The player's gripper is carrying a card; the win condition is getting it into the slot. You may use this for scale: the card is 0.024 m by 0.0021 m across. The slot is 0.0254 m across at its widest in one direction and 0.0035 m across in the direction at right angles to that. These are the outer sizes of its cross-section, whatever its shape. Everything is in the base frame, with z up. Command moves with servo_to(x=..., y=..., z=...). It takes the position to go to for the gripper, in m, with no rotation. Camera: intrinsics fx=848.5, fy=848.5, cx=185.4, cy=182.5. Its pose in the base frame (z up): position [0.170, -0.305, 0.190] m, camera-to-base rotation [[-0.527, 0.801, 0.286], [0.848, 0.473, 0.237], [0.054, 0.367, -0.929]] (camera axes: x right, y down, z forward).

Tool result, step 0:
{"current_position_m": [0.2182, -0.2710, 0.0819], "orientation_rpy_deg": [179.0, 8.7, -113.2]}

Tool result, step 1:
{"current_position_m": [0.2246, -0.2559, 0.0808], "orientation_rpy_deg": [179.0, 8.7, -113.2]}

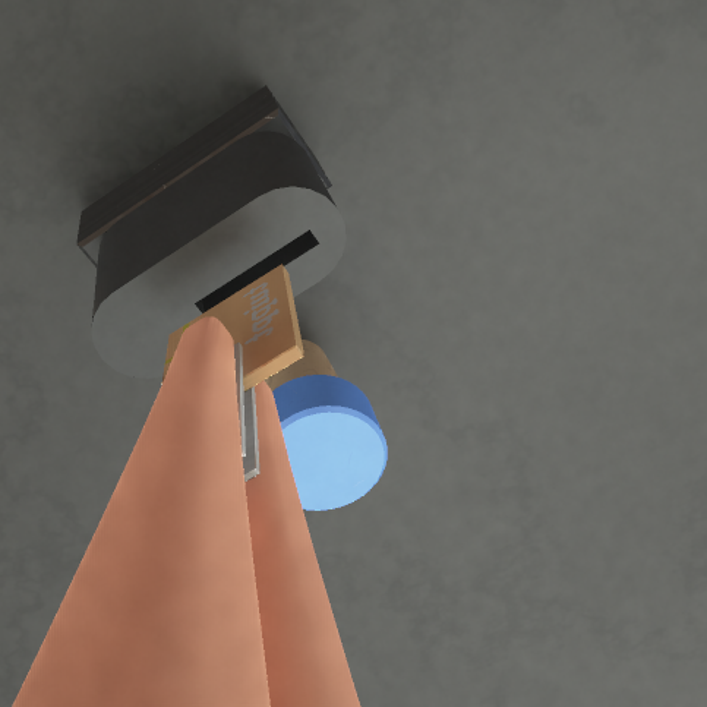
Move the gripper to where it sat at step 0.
servo_to(x=0.2182, y=-0.2710, z=0.0819)

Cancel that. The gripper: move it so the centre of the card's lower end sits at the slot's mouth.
servo_to(x=0.2197, y=-0.2521, z=0.0739)
